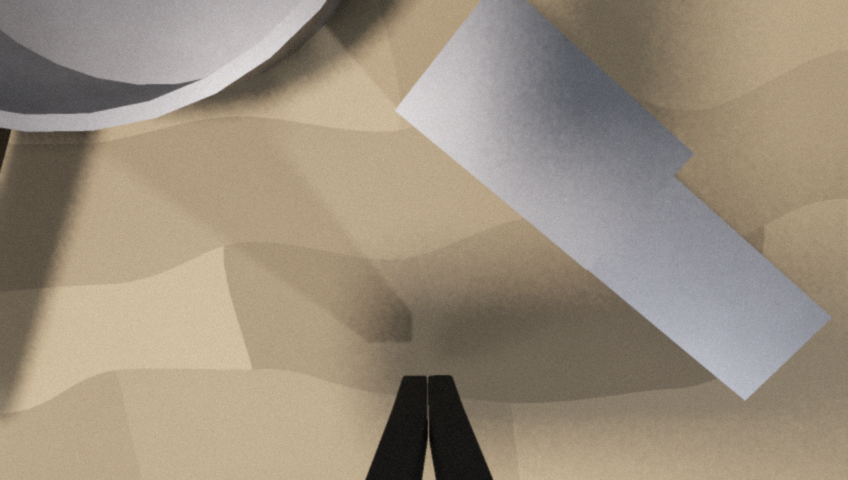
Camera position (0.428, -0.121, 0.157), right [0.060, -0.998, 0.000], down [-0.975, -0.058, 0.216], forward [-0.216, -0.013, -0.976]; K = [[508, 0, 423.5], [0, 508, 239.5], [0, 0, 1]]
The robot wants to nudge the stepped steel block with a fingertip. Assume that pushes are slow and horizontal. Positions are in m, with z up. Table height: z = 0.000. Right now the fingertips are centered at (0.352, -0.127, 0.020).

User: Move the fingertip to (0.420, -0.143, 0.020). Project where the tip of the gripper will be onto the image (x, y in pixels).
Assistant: (504, 164)

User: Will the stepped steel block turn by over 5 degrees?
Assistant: Yes.

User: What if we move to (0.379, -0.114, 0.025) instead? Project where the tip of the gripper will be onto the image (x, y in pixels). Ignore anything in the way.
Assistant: (386, 310)

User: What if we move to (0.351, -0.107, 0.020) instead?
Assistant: (361, 391)

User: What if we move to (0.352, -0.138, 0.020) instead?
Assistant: (465, 394)

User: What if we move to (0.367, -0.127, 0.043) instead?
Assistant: (432, 385)
